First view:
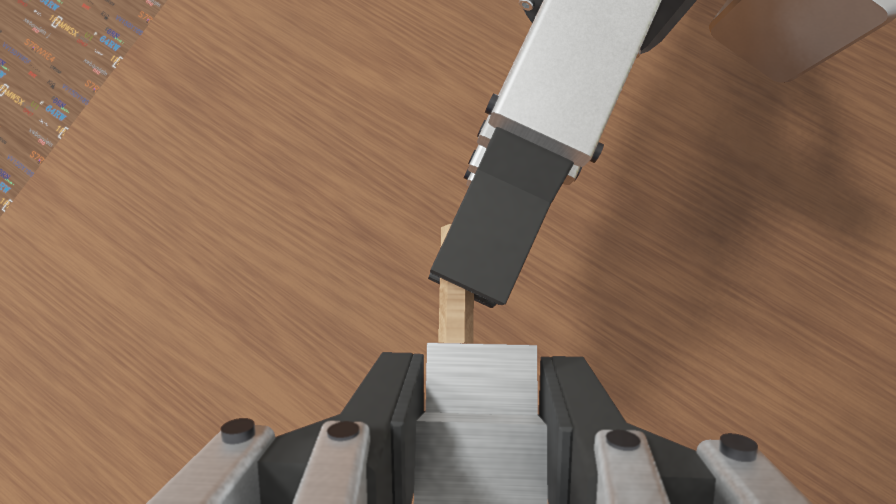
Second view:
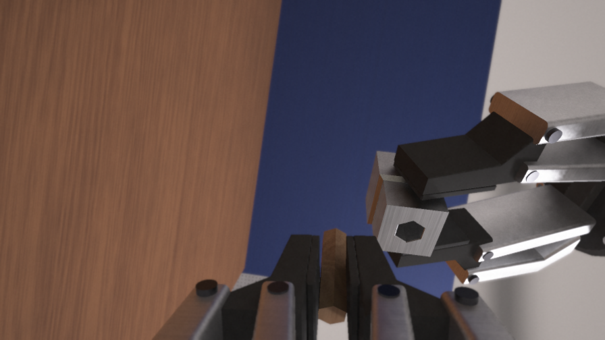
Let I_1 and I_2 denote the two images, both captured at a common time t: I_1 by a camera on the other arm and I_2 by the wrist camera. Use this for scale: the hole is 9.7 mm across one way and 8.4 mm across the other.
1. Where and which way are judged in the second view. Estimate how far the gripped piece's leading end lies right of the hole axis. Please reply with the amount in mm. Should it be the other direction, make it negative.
-24.8
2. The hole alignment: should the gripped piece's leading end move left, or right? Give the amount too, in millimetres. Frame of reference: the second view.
right, 24.8 mm
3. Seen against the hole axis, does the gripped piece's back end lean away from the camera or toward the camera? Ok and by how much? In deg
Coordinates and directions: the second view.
0.0 degrees
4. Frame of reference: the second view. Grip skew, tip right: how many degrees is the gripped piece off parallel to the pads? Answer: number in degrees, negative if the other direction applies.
1.5
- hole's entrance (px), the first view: (481, 344)
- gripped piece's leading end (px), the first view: (455, 343)
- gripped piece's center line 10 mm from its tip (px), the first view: (456, 303)
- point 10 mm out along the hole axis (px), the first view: (482, 295)
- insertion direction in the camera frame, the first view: [-0.02, 0.99, -0.17]
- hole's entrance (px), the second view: (409, 232)
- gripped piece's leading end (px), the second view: (334, 237)
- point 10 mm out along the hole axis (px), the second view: (414, 255)
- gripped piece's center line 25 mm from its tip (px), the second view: (332, 301)
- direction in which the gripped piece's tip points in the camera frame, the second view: [0.10, -0.58, 0.81]
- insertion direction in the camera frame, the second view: [0.10, -0.58, 0.81]
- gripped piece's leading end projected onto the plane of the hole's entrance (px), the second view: (334, 236)
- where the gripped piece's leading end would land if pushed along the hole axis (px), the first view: (455, 343)
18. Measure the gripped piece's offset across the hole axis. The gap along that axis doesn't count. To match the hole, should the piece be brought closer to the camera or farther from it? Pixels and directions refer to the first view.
Closer
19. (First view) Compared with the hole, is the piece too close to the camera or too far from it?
Too far
